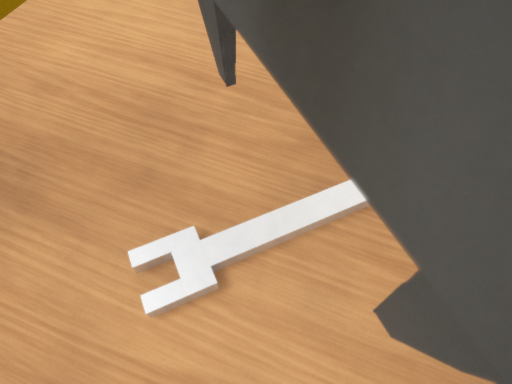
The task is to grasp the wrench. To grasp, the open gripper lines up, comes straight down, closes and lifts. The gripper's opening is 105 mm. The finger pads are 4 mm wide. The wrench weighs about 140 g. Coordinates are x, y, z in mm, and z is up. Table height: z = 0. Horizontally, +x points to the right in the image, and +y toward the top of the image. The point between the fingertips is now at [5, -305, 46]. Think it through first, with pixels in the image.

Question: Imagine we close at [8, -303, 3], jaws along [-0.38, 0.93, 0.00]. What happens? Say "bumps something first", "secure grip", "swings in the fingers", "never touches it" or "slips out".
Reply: Open fingertips: [248, 144] and [346, 336]
Their height above the table: 3 mm
Way in: clear.
The fingers overlap it by 5 mm from their tips.
Width at the pads: 12 mm
Once gripped, the pads press on it head-on.
Weight: about 140 g
Center of mass: [288, 222], 0 mm horizontally from the middle of where it's gripped
The pads can hold that.
Answer: secure grip
